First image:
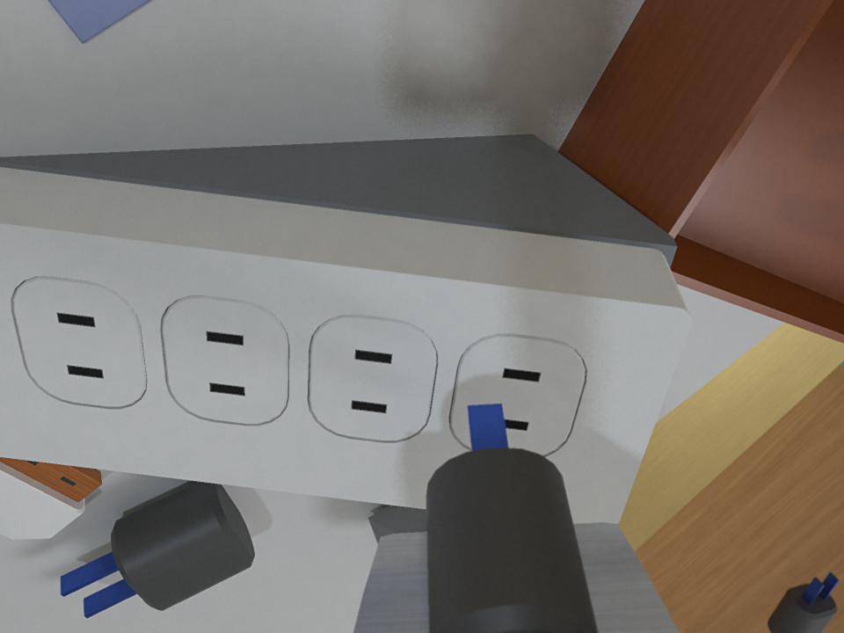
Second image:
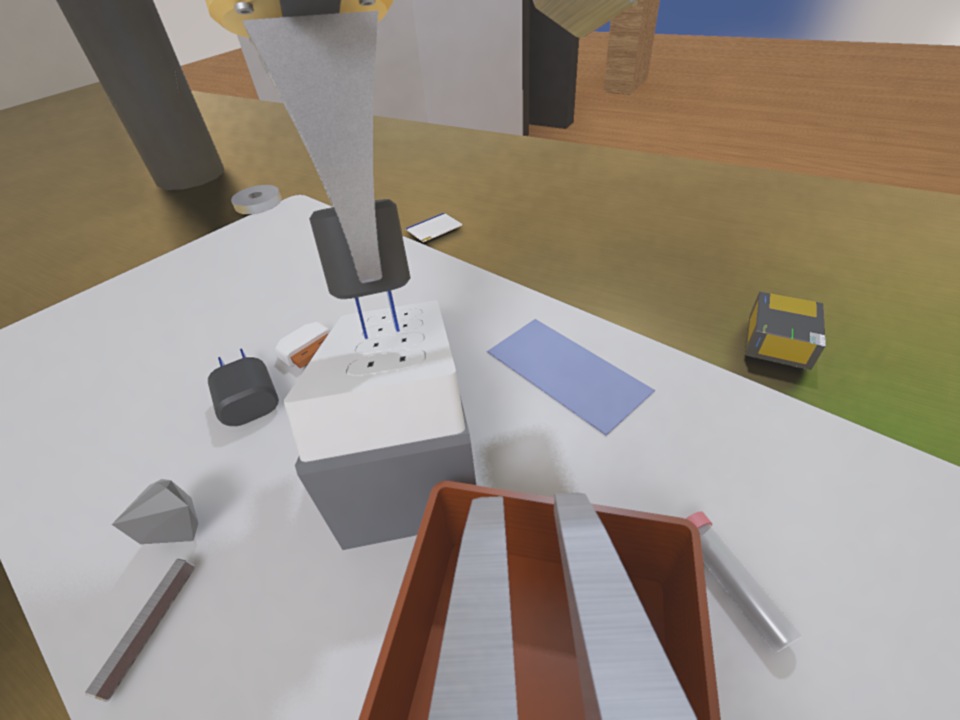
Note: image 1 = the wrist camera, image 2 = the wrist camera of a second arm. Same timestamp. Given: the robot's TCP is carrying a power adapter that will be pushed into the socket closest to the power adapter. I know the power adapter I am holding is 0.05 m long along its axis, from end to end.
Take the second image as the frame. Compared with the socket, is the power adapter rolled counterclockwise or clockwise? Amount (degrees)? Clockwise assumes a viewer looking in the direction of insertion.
9.9° counterclockwise
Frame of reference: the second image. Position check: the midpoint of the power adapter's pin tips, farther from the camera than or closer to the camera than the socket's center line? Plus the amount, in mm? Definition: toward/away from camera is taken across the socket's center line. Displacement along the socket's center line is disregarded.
6.2 mm farther
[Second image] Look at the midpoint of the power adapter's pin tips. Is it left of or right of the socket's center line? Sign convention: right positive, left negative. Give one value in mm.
0.4
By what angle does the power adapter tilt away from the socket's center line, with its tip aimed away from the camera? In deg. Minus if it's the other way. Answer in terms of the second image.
4.4
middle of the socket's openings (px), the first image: (515, 400)
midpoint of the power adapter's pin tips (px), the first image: (485, 431)
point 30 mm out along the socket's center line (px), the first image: (523, 516)
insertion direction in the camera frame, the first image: [0.06, -0.54, 0.84]
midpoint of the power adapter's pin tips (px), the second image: (381, 333)
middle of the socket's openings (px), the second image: (386, 361)
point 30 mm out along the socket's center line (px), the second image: (371, 286)
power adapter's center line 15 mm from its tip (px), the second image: (373, 297)
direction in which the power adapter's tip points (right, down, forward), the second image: [0.14, 0.91, 0.39]
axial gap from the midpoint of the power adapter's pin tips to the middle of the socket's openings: 10.0 mm
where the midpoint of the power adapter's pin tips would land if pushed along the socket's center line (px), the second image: (386, 357)
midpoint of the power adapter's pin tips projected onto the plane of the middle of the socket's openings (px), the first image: (484, 397)
